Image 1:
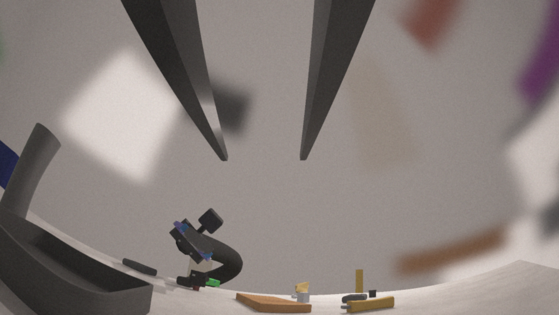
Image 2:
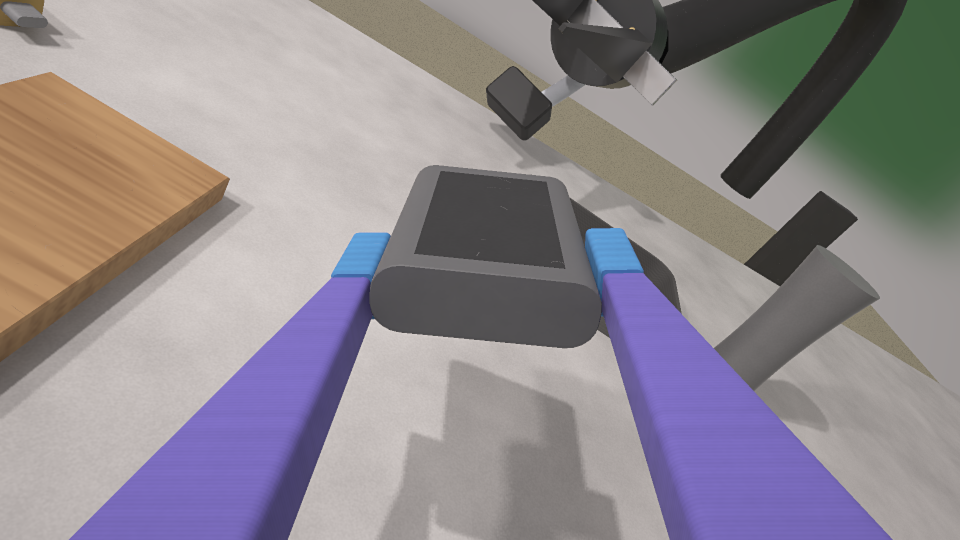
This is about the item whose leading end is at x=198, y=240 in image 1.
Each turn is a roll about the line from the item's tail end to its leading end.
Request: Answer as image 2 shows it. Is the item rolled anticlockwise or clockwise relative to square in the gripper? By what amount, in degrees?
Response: clockwise, 7 degrees
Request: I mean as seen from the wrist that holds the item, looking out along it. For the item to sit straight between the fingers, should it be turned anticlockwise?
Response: yes
